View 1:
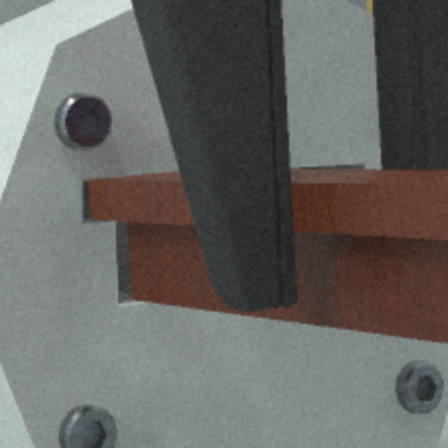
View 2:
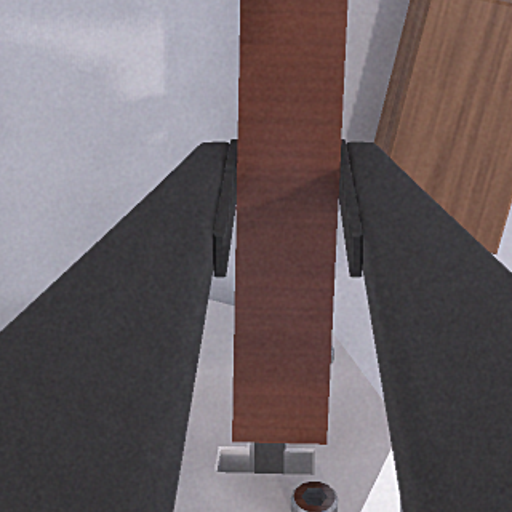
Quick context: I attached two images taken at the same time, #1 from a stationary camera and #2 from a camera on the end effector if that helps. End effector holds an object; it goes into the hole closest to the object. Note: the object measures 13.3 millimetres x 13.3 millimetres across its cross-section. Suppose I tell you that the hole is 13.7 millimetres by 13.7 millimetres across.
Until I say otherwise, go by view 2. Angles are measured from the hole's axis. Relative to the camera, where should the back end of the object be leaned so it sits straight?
Away from the camera
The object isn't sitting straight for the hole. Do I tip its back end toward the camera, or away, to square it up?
Away
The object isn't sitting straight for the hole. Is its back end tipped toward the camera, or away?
Toward
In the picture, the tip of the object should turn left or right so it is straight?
right
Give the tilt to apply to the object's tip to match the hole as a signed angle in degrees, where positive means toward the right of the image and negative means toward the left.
+2°
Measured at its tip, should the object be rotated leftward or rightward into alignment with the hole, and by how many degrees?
Rightward, 2°
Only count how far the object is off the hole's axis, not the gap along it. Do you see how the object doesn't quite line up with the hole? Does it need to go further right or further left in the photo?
It needs to go further left.
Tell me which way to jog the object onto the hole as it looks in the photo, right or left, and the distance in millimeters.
Left, 2 millimeters
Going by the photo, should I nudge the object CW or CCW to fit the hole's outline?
Nudge it 2° CW.
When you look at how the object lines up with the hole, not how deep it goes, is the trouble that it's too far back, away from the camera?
No
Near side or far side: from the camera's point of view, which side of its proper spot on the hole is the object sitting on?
Near side
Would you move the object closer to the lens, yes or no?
No
